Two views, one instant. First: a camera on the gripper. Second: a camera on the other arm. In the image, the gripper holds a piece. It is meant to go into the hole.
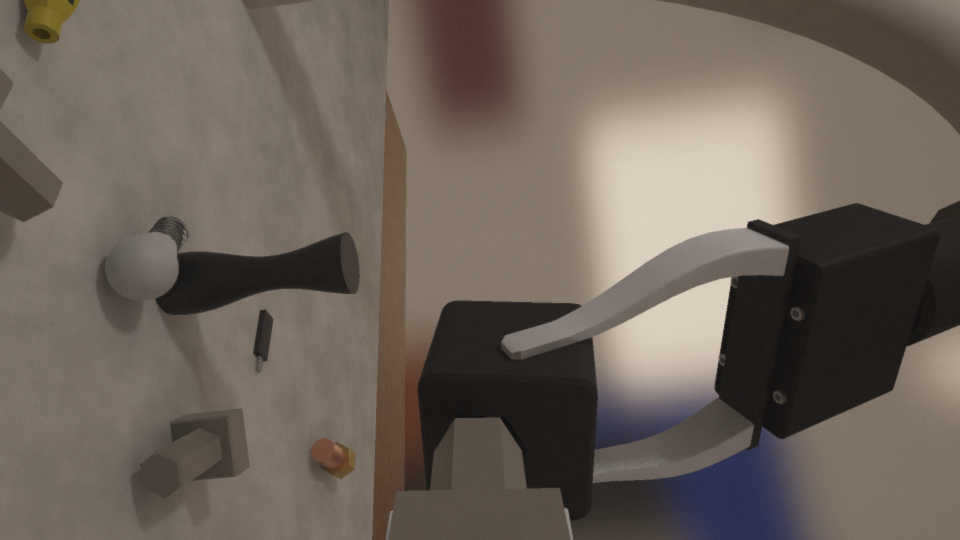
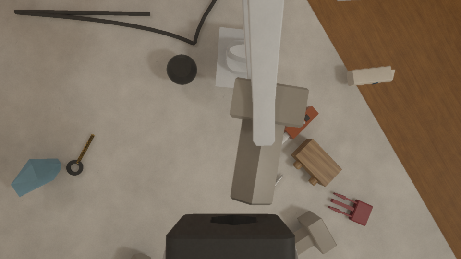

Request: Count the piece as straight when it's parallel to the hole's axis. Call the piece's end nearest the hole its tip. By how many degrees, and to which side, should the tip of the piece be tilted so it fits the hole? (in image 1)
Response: 6° to the right
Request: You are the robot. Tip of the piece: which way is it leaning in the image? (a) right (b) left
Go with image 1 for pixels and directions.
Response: b
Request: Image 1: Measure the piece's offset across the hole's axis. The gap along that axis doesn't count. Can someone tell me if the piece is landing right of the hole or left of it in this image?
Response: It's landing left of it.
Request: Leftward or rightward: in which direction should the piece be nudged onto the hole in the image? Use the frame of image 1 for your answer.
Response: Rightward
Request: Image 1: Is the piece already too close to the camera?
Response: Yes
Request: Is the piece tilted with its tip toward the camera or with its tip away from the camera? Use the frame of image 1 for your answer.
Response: It's tilted 10° with its tip away from the camera.
